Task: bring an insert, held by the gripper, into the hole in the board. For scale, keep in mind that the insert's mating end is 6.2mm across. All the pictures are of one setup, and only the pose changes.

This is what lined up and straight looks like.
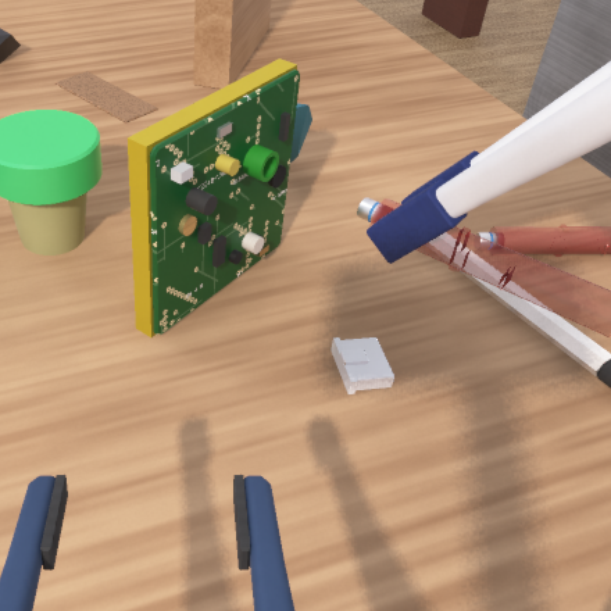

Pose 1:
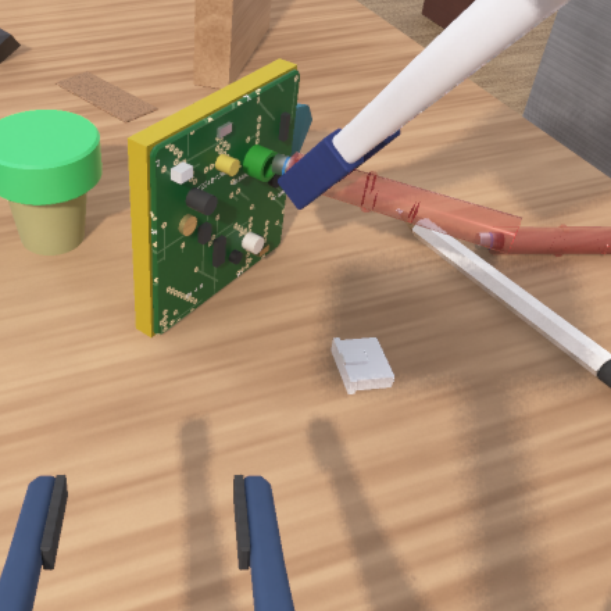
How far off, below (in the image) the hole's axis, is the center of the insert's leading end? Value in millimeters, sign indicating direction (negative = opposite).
-1.8
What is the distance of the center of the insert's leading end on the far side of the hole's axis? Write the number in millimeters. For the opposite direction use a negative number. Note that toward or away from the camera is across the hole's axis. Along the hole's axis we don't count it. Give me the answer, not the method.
+0.1
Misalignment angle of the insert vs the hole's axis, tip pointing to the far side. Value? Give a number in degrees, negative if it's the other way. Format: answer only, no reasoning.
-9
